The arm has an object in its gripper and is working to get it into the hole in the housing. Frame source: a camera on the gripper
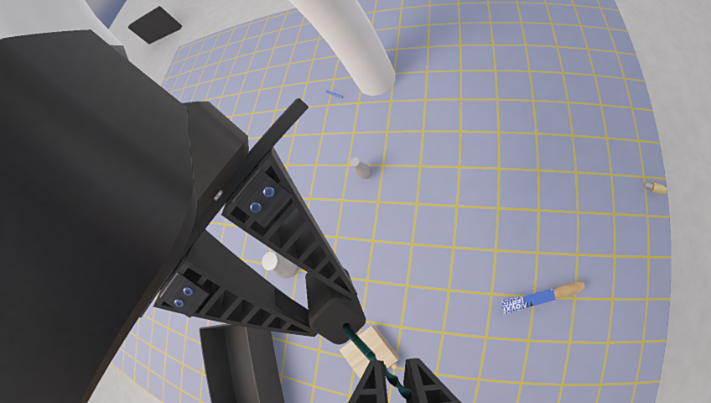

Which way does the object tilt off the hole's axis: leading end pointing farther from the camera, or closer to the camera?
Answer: Farther

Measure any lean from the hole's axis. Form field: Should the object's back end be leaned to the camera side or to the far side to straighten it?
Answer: The back end should be leaned 5° to the far side.

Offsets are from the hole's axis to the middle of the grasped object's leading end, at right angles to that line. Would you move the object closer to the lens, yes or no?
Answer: Yes

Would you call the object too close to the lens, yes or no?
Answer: No

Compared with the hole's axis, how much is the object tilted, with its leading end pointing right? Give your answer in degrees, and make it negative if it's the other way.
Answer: -14
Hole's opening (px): (346, 326)
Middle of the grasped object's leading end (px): (347, 329)
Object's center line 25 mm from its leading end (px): (367, 352)
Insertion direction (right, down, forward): [-0.17, -0.21, 0.96]

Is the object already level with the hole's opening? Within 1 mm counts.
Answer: Yes
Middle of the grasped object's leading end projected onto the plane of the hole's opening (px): (346, 328)
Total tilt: 15 degrees
